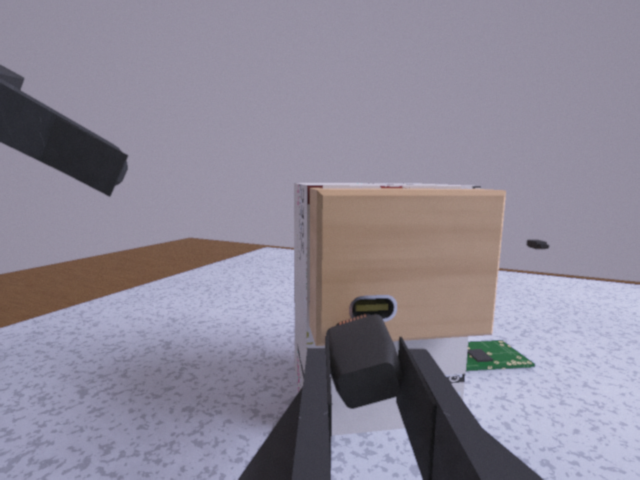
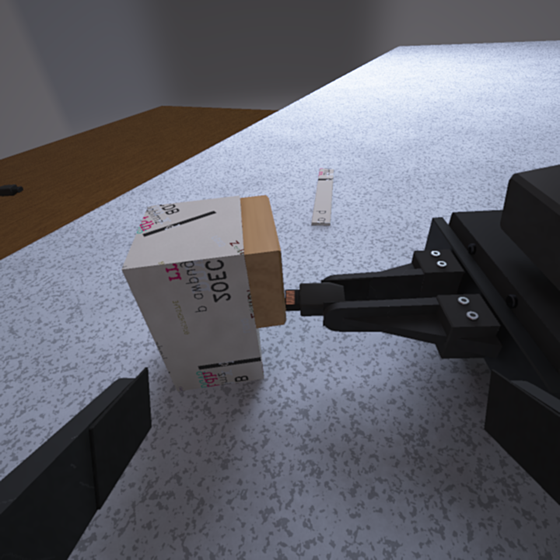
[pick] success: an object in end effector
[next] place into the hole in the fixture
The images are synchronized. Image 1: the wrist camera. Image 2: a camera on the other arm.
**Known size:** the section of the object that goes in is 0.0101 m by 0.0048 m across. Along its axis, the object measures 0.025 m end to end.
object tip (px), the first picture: [355, 326]
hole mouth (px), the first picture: [373, 308]
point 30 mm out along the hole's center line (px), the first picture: [427, 373]
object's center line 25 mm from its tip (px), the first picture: [369, 385]
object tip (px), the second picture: [285, 300]
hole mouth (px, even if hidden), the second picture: [281, 286]
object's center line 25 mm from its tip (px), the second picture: [343, 298]
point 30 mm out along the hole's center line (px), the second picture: [348, 278]
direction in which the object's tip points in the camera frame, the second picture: [-1.00, 0.03, 0.06]
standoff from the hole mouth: 0.9 mm
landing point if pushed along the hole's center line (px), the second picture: [283, 300]
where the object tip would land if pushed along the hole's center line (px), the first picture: [354, 325]
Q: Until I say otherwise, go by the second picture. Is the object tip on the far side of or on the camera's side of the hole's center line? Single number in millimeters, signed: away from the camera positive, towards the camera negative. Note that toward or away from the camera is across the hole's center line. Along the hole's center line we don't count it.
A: -0.9
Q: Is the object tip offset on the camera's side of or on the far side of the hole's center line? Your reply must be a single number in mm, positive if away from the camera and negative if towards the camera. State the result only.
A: -0.9
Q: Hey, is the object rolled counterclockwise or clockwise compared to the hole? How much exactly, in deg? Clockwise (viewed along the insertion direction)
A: counterclockwise, 17 degrees
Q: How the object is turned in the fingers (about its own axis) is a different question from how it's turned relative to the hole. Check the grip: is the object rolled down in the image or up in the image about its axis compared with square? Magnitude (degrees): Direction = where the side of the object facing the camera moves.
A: down, 17 degrees
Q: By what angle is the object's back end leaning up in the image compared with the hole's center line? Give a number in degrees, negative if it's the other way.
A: -6
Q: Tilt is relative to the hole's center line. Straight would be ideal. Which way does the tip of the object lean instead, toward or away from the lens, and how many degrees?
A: Away from the lens, 6°
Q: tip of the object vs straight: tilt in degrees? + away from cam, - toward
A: +6°
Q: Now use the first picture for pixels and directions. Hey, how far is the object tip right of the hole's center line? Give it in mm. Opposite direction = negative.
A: -4.7
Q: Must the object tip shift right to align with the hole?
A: yes
